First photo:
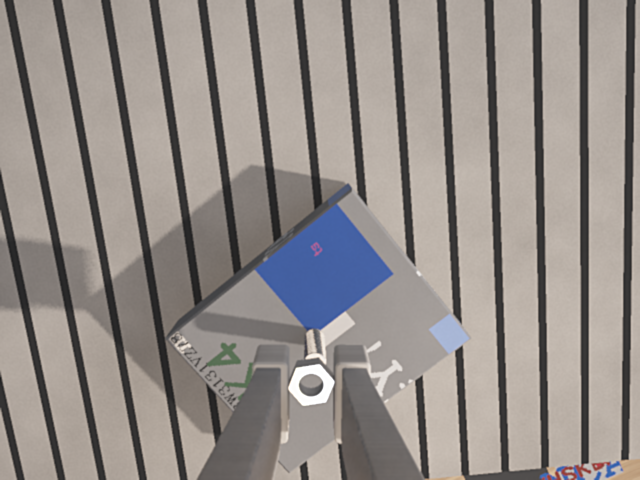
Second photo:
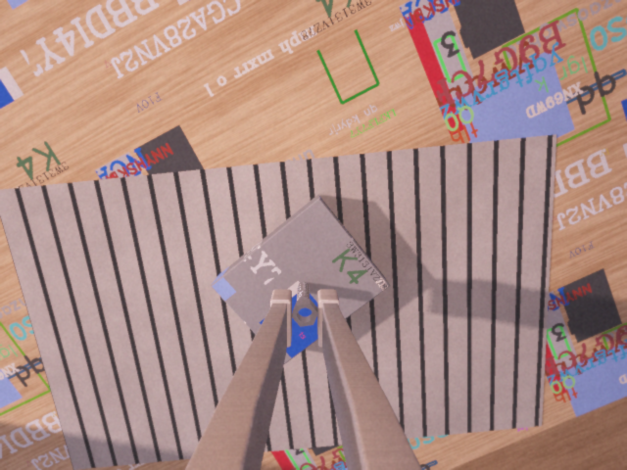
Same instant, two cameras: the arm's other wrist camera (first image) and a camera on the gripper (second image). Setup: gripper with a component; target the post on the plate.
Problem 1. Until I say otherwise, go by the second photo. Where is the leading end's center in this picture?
(305, 309)
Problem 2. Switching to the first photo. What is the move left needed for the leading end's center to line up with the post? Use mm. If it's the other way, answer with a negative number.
-1
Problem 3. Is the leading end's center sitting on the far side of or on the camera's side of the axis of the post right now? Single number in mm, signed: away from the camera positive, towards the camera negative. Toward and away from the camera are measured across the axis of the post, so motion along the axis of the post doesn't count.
0
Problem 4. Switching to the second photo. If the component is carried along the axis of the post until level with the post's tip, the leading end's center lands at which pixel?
(305, 302)
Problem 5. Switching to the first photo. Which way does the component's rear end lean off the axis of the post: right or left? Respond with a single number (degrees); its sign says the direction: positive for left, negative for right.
-0.5
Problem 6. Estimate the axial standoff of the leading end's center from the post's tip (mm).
10
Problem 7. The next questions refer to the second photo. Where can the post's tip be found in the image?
(303, 302)
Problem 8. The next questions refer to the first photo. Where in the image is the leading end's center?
(311, 376)
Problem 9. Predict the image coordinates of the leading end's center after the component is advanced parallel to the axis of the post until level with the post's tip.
(311, 363)
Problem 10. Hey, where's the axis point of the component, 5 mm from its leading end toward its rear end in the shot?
(311, 382)
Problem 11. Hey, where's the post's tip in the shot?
(314, 363)
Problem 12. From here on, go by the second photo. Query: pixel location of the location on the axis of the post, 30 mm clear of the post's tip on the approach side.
(302, 326)
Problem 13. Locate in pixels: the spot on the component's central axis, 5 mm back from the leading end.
(305, 313)
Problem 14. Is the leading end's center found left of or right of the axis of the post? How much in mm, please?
1 mm right
